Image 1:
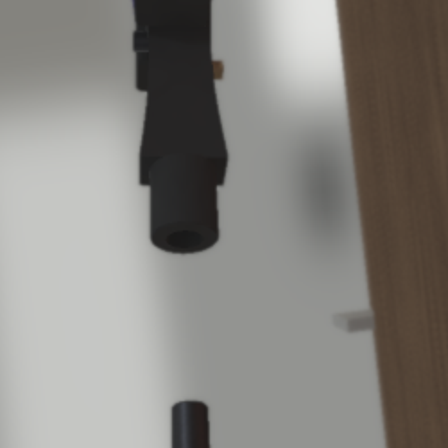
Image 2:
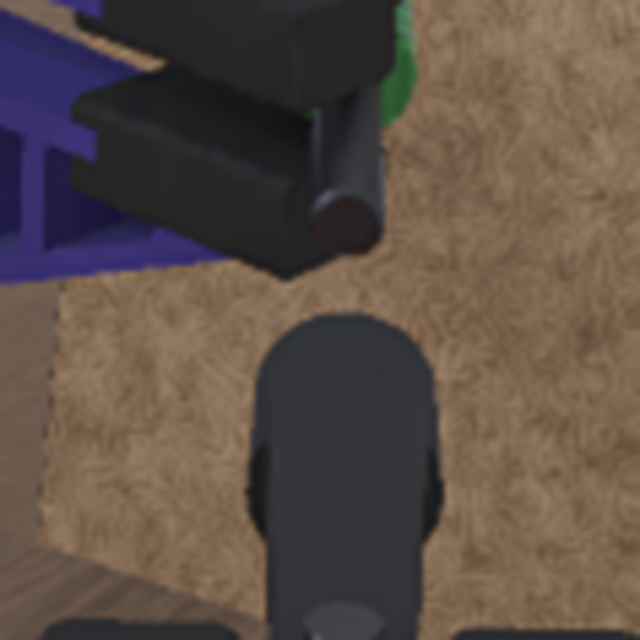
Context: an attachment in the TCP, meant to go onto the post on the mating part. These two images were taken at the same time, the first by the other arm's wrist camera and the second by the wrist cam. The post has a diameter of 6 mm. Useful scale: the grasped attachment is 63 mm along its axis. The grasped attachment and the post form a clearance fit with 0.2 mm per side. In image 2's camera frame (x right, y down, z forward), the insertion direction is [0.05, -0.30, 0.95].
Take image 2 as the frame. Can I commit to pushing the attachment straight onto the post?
Yes. It's lined up and straight, so guide it straight on.
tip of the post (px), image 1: (189, 404)
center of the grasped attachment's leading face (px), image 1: (184, 239)
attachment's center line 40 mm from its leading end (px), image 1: (179, 52)
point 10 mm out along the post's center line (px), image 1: (187, 344)
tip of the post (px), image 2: (347, 225)
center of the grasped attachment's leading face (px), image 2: (345, 393)
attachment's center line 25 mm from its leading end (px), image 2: (343, 594)
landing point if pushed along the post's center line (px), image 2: (347, 225)
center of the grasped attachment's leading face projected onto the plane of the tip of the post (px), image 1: (189, 404)
